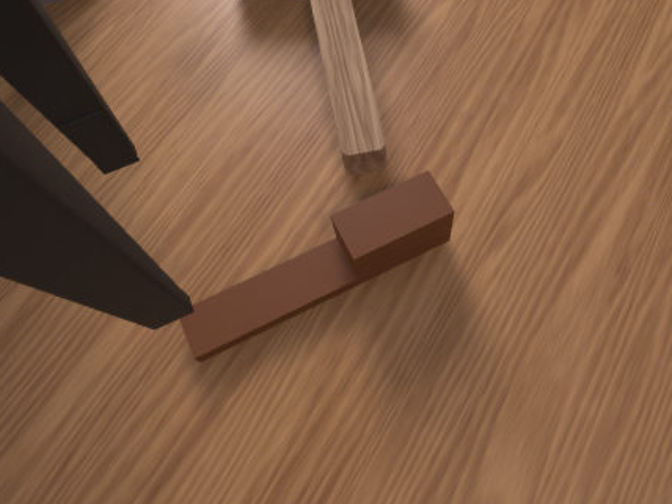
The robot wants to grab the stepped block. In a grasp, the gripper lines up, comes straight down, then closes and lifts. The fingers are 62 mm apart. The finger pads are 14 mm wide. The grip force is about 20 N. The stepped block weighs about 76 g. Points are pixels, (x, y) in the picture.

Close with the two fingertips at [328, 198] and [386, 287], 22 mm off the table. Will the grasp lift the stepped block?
Yes.
